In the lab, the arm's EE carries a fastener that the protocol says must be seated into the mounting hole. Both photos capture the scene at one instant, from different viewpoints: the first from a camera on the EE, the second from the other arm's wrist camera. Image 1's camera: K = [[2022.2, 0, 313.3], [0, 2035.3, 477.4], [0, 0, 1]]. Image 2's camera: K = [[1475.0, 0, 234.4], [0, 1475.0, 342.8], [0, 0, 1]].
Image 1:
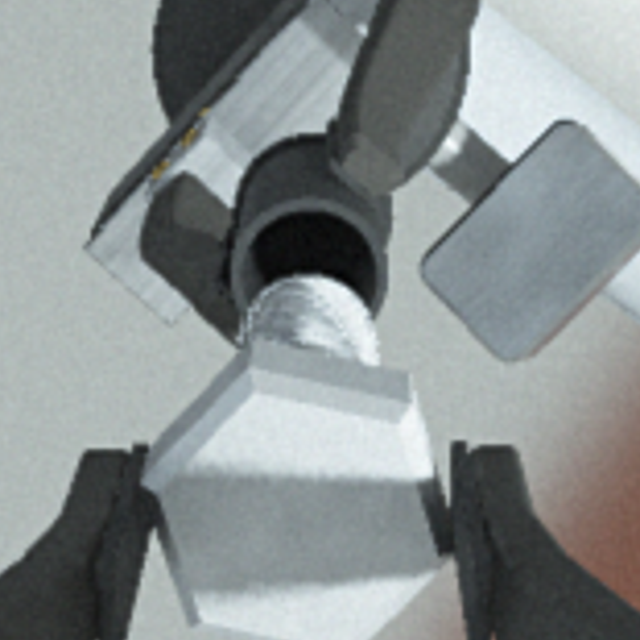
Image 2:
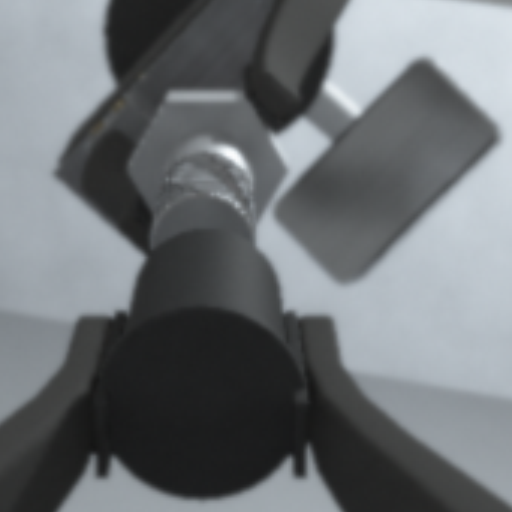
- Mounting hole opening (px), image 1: (309, 276)
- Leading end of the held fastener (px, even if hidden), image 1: (307, 340)
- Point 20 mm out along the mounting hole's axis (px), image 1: (307, 319)
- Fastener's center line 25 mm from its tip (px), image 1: (304, 407)
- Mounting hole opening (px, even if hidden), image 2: (207, 301)
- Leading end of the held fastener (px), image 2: (202, 244)
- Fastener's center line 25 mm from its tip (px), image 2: (206, 202)
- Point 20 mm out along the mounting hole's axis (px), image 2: (209, 258)
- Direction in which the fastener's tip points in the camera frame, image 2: [0.00, 0.34, -0.94]
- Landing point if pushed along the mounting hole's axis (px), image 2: (199, 293)
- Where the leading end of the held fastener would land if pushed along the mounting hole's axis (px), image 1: (309, 288)
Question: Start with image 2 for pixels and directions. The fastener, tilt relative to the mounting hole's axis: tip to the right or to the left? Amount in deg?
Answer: 0.0°
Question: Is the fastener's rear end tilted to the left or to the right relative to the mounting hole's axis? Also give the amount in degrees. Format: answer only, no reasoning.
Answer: 0.0°
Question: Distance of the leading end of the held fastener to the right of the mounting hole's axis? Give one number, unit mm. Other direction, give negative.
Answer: -1.1
